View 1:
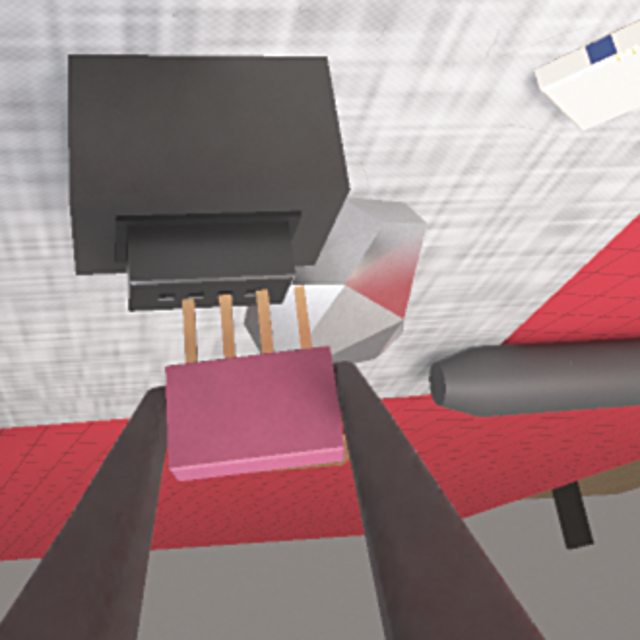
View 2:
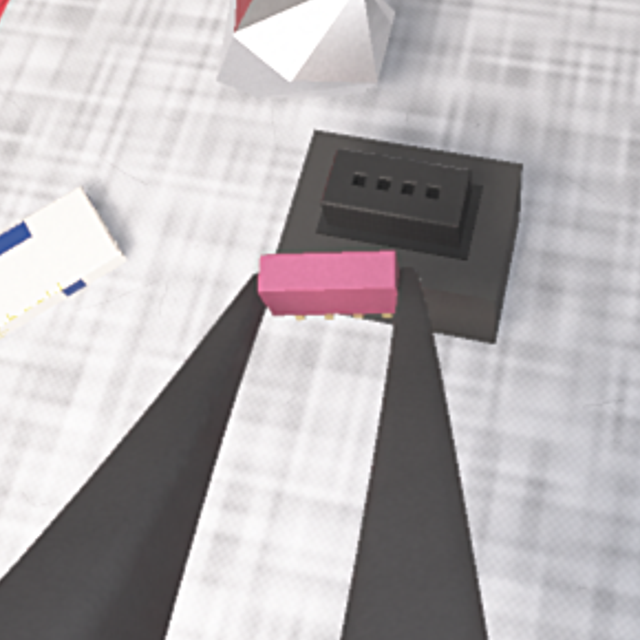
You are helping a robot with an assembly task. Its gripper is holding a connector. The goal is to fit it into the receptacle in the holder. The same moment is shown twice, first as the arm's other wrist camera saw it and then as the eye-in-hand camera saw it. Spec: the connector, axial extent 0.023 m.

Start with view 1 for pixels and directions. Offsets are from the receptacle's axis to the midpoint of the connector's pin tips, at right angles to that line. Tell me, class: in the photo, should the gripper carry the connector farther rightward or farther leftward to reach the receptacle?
It should carry it farther leftward.
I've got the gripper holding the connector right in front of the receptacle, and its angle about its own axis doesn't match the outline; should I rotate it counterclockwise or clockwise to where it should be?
Rotate it 13° clockwise.
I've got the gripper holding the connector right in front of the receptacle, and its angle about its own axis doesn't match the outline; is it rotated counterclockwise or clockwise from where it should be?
It's rotated 13° counterclockwise from where it should be.
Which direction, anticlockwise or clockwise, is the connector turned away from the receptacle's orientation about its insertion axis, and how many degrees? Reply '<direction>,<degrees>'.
anticlockwise,13
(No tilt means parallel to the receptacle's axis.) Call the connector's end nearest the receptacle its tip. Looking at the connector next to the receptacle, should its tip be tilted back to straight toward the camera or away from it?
Its tip should be tilted back toward the camera.
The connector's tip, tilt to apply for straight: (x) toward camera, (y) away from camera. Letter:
x
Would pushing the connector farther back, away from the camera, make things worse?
No
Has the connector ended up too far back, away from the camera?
No
